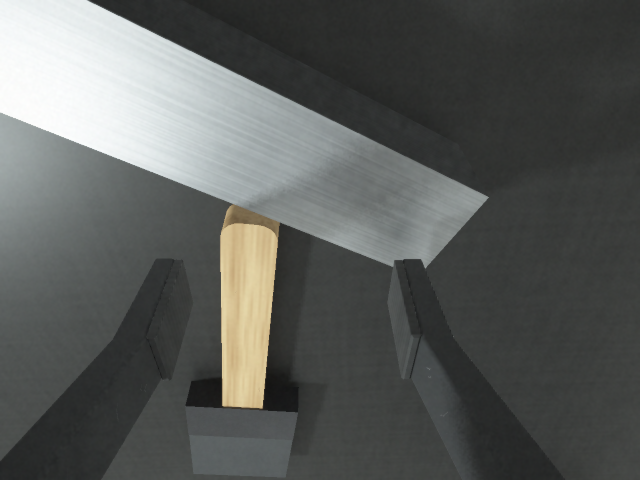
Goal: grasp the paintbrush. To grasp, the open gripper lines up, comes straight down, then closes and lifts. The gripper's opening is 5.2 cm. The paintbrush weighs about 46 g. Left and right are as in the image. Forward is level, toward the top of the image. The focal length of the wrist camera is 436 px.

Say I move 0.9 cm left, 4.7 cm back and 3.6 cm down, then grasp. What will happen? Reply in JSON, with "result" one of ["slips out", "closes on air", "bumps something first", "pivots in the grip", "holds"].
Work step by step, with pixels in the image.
Open fingertips: (208, 305) and (341, 304)
Their height above the table: 0.3 cm
Way in: clear.
The fingers overlap it by 0.9 cm from their tips.
Width at the pads: 2.1 cm
Once gripped, the pads press on it head-on.
Weight: about 46 g
Center of mass: (244, 398), 6.1 cm horizontally from the middle of where it's gripped
The pads can hold that.
Answer: {"result": "holds"}

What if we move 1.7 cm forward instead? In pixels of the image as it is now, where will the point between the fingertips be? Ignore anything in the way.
(287, 230)

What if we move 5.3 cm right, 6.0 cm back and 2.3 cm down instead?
(435, 349)

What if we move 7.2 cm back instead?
(298, 425)

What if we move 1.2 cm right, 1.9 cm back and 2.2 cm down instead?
(332, 275)

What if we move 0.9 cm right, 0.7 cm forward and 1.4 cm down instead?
(323, 228)
